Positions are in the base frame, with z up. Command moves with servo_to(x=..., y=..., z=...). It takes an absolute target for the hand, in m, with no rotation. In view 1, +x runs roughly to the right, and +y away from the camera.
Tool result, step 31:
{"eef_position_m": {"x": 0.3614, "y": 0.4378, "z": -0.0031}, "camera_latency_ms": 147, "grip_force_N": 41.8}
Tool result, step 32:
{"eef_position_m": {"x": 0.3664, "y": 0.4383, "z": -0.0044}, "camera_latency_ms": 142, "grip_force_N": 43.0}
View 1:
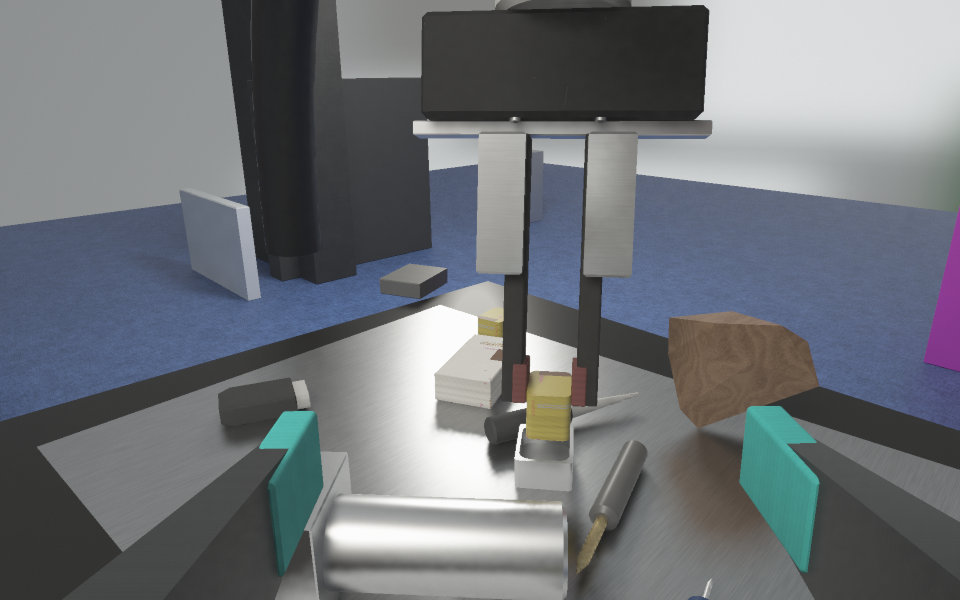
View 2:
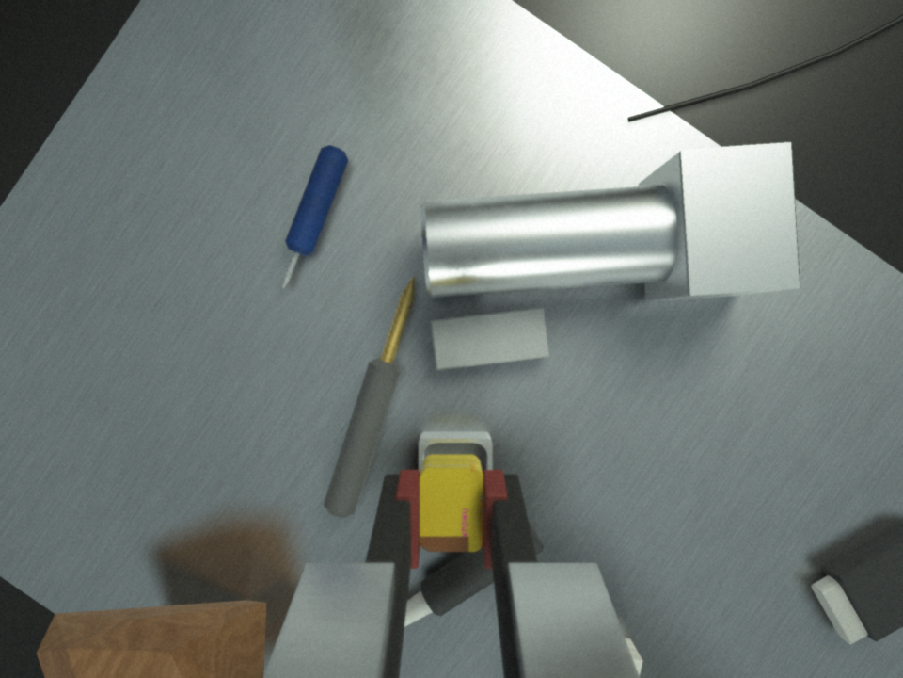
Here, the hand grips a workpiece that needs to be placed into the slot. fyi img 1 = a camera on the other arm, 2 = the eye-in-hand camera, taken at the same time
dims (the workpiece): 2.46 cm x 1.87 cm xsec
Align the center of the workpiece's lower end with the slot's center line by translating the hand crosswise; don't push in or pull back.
servo_to(x=0.3651, y=0.4376, z=-0.0044)
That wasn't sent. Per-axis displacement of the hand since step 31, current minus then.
{"x": 0.0050, "y": 0.0005, "z": -0.0013}
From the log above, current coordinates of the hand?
{"x": 0.3664, "y": 0.4383, "z": -0.0044}
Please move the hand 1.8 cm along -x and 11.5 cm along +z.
servo_to(x=0.3484, y=0.4383, z=0.1106)
